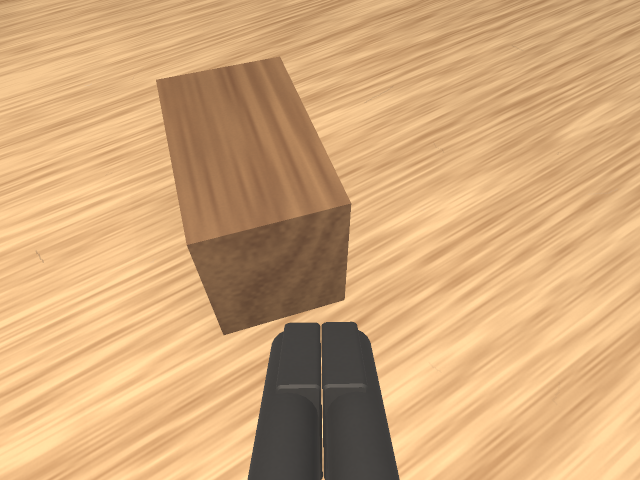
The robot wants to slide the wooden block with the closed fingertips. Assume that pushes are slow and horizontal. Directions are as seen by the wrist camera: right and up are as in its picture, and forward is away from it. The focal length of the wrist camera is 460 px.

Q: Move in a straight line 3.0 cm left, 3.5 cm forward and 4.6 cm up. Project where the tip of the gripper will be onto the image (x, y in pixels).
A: (231, 200)

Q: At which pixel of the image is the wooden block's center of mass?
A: (252, 192)

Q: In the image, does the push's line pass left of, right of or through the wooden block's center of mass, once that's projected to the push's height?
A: Left of it

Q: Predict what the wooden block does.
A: It slides, and turns clockwise by about 15° (seen from above).

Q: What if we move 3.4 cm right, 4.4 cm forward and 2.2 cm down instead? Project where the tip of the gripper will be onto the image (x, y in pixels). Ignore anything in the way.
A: (416, 391)

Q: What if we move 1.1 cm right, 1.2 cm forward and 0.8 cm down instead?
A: (358, 379)

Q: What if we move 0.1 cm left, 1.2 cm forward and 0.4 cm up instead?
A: (319, 337)

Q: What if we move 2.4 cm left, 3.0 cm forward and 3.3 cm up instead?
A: (248, 238)

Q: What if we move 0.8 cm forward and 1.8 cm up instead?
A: (320, 291)
